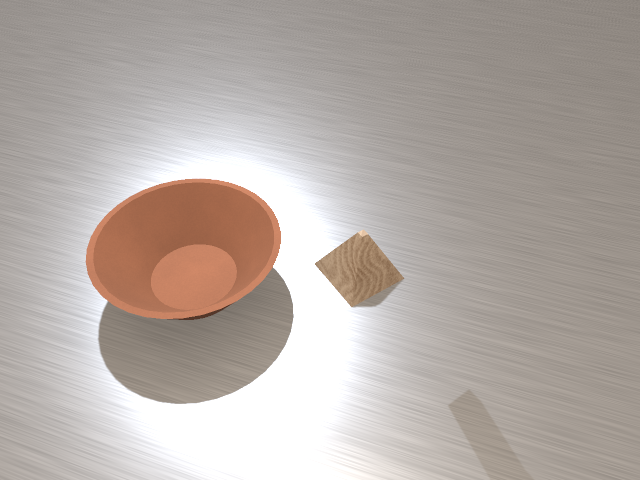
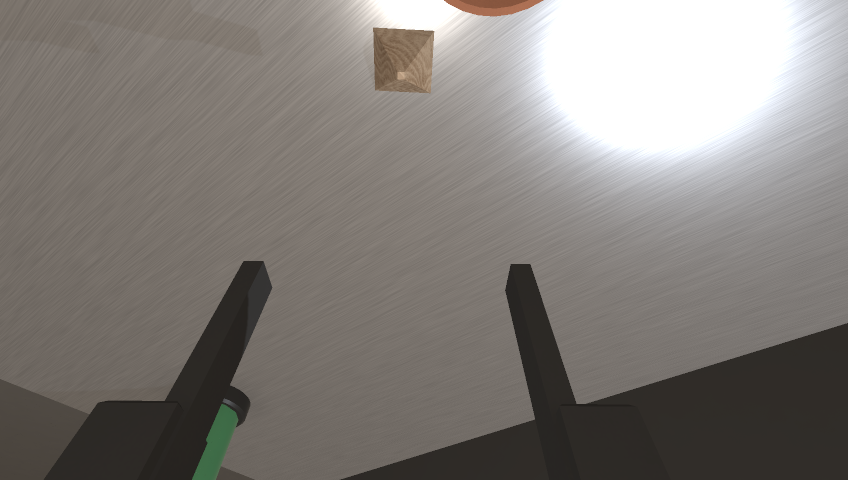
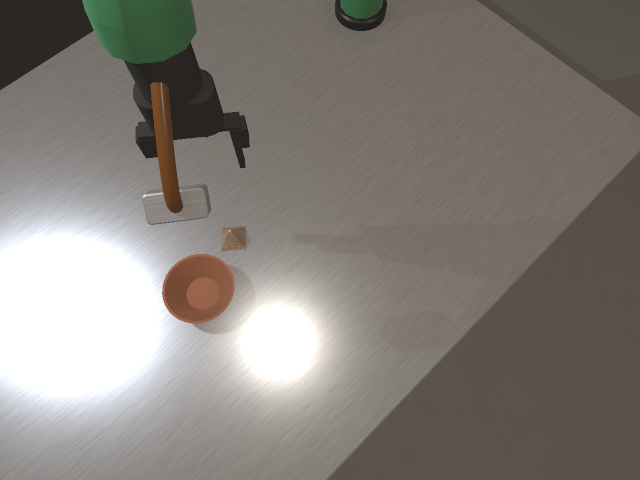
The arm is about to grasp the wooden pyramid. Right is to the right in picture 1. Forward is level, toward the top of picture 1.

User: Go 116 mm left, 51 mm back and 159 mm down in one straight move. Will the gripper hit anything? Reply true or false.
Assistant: true
